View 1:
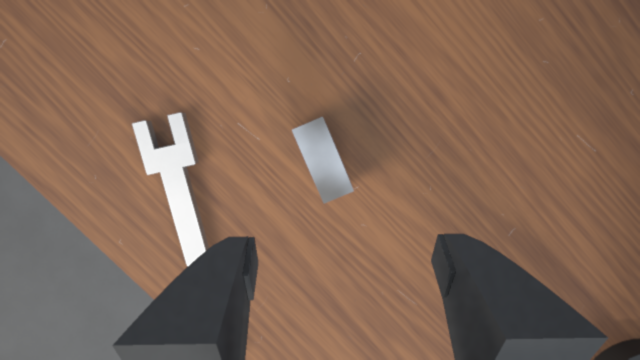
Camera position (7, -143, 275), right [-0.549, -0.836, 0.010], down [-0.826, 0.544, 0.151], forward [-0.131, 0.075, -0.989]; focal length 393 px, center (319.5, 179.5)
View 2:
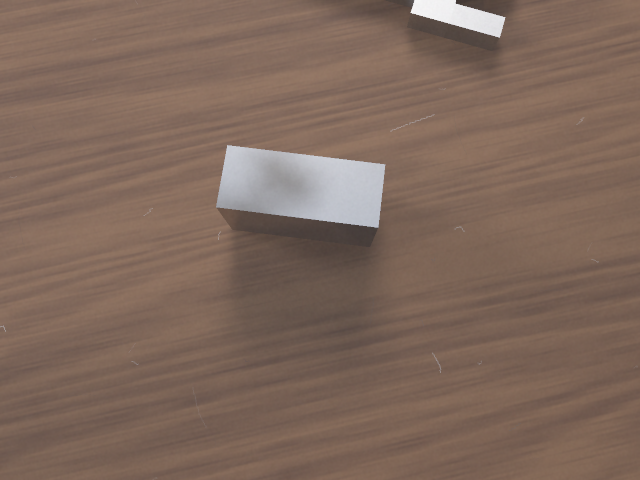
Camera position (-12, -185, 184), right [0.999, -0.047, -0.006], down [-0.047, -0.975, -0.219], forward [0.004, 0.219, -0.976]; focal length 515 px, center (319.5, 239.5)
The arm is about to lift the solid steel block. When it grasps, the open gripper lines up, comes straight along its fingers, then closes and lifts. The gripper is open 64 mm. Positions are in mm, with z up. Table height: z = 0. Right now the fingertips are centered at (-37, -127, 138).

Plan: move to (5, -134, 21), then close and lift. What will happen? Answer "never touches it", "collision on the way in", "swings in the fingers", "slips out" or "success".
success

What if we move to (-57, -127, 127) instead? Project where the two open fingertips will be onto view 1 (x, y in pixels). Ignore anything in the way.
(291, 282) and (451, 279)

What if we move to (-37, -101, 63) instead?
(239, 229) and (354, 228)

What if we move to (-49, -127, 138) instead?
(276, 277) and (451, 274)

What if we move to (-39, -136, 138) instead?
(282, 241) and (459, 239)

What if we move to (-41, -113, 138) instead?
(233, 279) and (408, 276)
